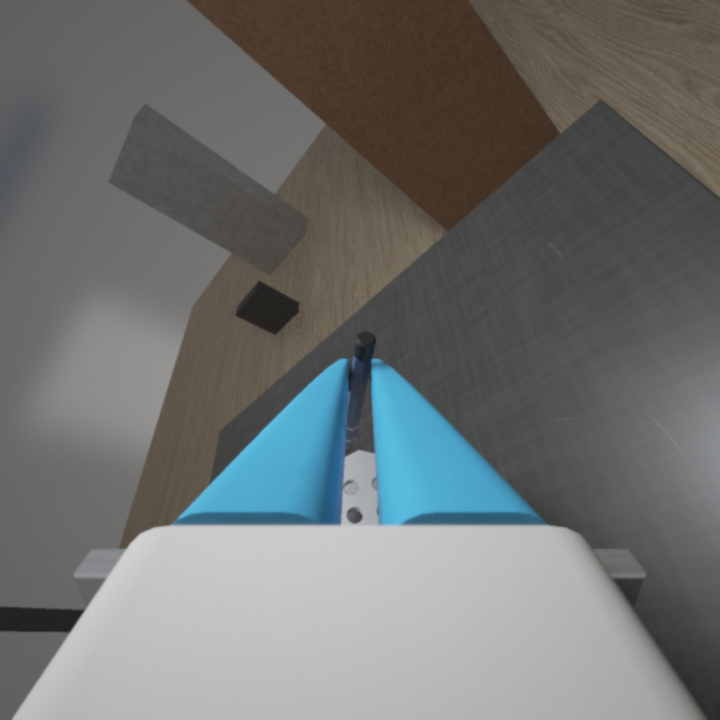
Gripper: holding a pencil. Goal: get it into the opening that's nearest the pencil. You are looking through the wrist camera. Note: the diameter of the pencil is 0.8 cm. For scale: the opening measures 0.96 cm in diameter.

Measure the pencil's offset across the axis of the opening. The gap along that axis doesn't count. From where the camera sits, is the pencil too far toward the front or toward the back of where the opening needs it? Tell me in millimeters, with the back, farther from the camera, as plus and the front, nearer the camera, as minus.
+3 mm
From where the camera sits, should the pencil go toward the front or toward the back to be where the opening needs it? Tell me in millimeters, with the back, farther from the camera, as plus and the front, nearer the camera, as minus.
-3 mm
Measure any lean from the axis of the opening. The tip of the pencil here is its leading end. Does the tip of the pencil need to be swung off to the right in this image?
Yes.
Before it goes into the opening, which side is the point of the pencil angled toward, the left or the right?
It's angled toward the left.
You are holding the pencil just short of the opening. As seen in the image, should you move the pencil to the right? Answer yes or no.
Yes
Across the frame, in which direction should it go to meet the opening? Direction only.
right
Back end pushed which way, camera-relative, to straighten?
Away from the camera.
